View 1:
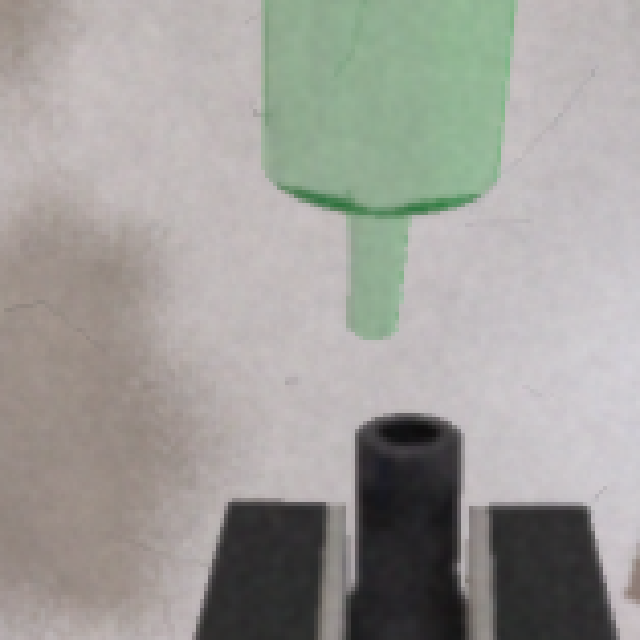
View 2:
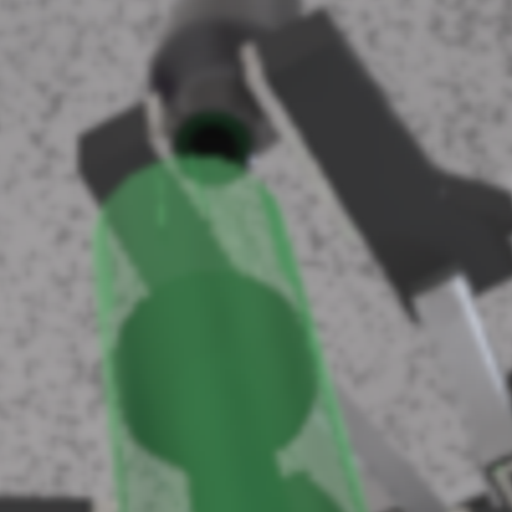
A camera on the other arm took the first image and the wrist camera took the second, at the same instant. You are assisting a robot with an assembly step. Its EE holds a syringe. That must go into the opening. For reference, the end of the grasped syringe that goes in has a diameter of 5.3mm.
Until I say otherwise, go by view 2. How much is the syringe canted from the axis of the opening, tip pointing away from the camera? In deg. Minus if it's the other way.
-8

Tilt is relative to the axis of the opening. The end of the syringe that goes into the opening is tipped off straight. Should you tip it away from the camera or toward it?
away

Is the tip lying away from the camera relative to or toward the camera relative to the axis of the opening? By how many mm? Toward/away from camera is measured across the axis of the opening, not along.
away, 1.0 mm

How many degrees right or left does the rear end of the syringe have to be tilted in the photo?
10° left.

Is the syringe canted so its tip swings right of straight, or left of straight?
Left
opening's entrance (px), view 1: [408, 432]
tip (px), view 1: [373, 327]
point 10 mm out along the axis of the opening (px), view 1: [409, 326]
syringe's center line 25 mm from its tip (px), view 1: [386, 59]
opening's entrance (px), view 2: [213, 147]
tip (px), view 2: [176, 173]
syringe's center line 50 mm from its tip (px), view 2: [227, 442]
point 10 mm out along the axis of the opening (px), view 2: [208, 172]
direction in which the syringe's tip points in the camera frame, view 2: [-0.12, -0.66, 0.74]
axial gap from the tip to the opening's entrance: 9.4 mm
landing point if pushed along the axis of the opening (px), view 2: [181, 149]
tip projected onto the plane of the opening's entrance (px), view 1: [373, 425]

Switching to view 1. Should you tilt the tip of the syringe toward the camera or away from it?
toward
